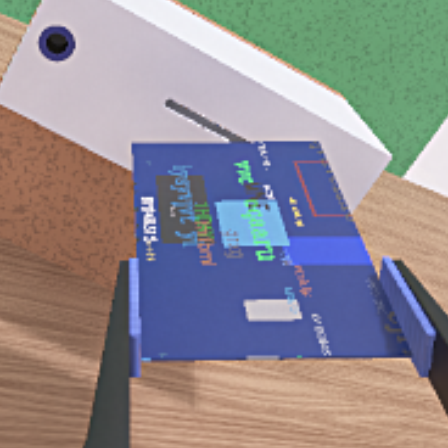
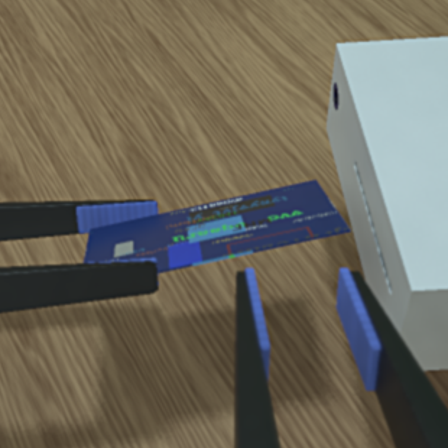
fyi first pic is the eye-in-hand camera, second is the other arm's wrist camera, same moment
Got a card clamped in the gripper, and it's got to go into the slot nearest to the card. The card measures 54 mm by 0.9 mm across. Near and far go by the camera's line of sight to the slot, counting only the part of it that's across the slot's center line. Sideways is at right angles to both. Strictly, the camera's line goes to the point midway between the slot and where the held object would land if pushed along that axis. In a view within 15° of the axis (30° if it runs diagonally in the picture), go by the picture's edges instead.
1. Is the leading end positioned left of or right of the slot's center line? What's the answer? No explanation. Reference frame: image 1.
Left
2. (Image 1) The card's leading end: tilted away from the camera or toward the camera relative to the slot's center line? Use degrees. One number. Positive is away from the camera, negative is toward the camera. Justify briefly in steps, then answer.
Leading end at (225, 143)
50 mm back along its center line: (250, 248)
If it were straight, that would be at (250, 219)
The difference has a component of 29.1 px away from the camera
At about 3.8 px/mm, that's 29.1 / 3.8 = 7.7 mm
Its back end leans asin(7.7 / 50) = 9° that way, so its leading end points toward the camera
=> -9
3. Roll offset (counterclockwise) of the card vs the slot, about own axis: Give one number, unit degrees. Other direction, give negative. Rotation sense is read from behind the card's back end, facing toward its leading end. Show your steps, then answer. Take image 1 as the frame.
Across its leading end, its midline runs from (136, 143) to (313, 142)
Matched to the slot, that would run from (148, 104) to (297, 179)
So it's rolled about 29° counterclockwise
=> 29
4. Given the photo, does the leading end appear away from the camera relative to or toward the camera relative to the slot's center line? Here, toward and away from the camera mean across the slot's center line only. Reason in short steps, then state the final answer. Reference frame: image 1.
Image 1: leading end at (225, 143), slot at (245, 144)
Image 2: leading end at (332, 203), slot at (371, 222)
Let g be the gap along the axis, d the offset away from image 1's camera, and s the offset to the right in image 1
s ≈ -5.4 mm
In image 1 it looks -2.6 mm out along the axis: 0.38 g + 0.92 d + 0.03 s = -2.6
In image 2 it looks 12.4 mm out along the axis: 0.97 g - 0.23 s = 12.4
Solving: g = 11.5 mm, d = -7.4 mm
=> Toward
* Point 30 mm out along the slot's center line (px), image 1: (261, 184)
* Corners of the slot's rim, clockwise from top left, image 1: (168, 98), (324, 182), (319, 189), (164, 105)
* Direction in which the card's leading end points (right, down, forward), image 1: [-0.02, -0.52, 0.86]
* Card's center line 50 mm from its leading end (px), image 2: (187, 234)
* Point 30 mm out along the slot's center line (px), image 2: (280, 228)
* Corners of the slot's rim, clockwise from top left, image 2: (355, 160), (391, 288), (390, 293), (354, 165)
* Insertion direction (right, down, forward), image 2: [1.00, -0.06, 0.00]
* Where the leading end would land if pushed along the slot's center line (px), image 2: (366, 201)
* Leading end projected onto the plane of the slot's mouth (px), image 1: (220, 129)
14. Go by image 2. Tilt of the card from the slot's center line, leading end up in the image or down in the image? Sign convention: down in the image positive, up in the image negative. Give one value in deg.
-9
